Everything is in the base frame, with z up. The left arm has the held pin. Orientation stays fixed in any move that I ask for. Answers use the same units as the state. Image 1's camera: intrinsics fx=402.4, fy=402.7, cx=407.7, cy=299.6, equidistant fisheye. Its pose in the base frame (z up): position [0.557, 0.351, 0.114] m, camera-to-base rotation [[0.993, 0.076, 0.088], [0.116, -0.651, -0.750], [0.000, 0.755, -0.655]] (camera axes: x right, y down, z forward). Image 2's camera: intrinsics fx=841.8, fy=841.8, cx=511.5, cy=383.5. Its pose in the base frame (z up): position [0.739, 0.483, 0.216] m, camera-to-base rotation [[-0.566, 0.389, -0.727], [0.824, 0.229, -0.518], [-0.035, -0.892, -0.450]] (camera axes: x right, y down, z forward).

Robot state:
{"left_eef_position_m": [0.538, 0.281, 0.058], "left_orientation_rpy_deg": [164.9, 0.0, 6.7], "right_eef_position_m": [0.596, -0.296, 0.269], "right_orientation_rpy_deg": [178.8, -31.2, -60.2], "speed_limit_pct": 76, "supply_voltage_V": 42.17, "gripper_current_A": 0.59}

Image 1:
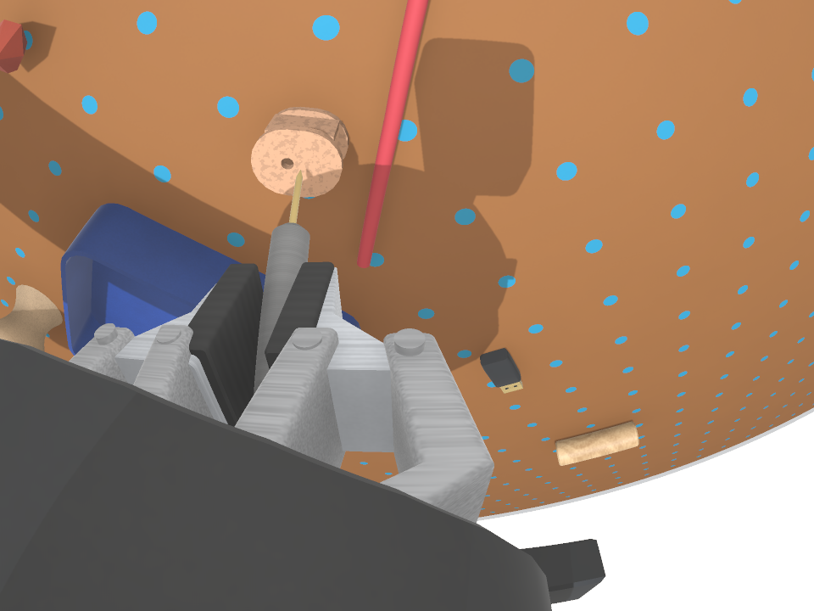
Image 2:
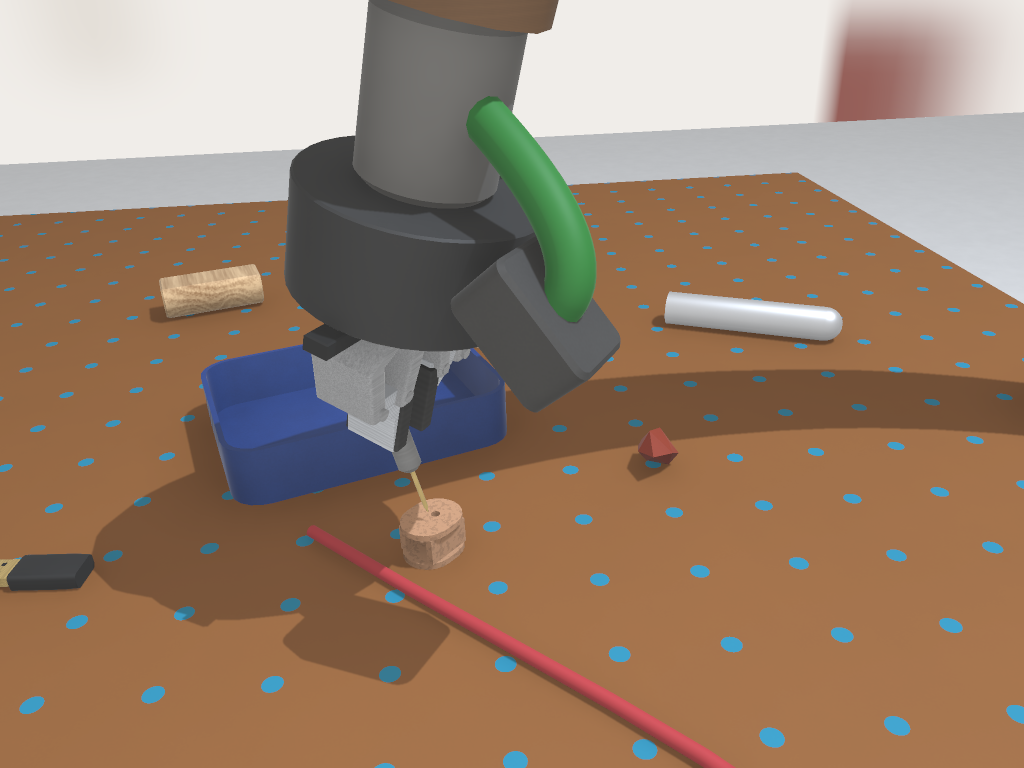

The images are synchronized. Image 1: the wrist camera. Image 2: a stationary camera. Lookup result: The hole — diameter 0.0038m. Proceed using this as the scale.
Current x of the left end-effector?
0.538
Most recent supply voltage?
42.17 V
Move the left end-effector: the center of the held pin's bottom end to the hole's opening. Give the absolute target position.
[0.533, 0.281, 0.054]
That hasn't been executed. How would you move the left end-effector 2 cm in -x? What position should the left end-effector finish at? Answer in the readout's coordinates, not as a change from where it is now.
[0.518, 0.281, 0.058]
